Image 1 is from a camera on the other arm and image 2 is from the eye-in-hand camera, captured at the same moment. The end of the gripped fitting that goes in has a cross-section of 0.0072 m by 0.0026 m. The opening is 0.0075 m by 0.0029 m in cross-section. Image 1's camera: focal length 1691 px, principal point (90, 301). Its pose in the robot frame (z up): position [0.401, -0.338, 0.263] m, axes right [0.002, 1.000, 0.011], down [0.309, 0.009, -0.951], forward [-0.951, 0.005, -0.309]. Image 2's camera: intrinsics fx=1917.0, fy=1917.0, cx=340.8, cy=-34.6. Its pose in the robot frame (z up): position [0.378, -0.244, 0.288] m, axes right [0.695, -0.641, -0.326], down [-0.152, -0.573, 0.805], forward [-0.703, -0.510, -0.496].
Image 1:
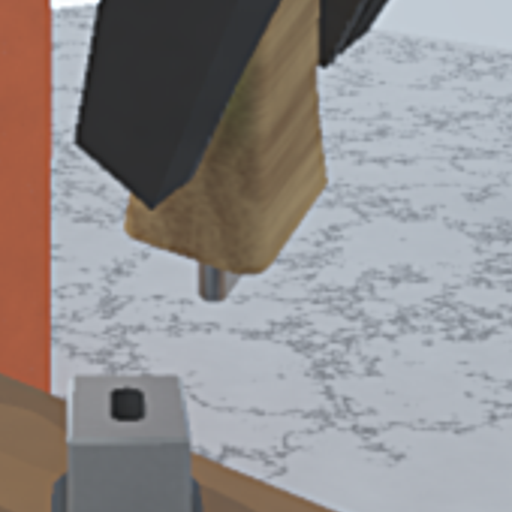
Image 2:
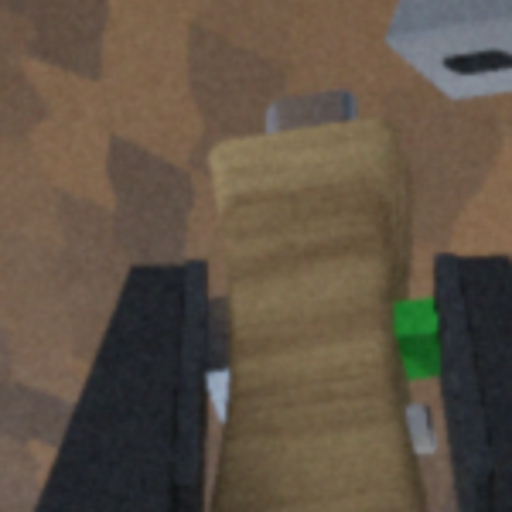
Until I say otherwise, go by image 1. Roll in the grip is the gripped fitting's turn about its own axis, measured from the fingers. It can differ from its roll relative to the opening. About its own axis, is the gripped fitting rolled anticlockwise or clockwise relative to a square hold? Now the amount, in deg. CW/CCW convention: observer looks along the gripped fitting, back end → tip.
11 degrees anticlockwise
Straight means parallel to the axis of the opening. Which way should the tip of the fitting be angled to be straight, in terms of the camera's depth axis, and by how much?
Toward the camera, 25°
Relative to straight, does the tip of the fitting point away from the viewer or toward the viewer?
away
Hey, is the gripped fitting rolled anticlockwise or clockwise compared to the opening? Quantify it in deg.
30 degrees clockwise
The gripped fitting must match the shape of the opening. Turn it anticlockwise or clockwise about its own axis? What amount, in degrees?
30 degrees anticlockwise
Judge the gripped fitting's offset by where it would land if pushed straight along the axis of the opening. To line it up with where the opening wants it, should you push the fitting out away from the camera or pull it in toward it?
Pull in
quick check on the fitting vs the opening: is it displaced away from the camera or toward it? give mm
away from the camera, 8.5 mm
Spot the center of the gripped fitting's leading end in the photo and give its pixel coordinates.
(225, 276)
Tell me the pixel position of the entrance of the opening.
(127, 404)
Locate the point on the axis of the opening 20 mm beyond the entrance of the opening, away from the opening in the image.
(127, 159)
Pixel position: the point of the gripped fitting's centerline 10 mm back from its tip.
(227, 183)
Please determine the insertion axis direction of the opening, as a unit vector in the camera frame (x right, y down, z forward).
[0.01, 0.95, 0.31]
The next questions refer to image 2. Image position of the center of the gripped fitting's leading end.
(312, 104)
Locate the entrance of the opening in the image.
(479, 62)
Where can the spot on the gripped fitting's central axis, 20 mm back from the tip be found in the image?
(319, 309)
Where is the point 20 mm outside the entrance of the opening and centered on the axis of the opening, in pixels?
(406, 283)
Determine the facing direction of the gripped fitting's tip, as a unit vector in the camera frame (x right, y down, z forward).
[-0.03, -0.69, 0.73]
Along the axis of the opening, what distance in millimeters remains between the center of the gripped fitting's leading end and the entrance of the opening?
8.1 mm
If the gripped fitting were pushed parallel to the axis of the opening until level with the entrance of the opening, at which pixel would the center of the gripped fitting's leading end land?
(344, 20)
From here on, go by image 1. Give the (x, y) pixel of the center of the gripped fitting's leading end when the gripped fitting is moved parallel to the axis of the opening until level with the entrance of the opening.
(223, 368)
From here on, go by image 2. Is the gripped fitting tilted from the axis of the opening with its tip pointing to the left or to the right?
left
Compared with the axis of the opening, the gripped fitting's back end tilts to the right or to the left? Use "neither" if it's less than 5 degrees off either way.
right
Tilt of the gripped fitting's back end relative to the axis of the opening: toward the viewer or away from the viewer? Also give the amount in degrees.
19 degrees toward
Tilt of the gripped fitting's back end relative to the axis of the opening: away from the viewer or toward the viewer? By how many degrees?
19 degrees toward
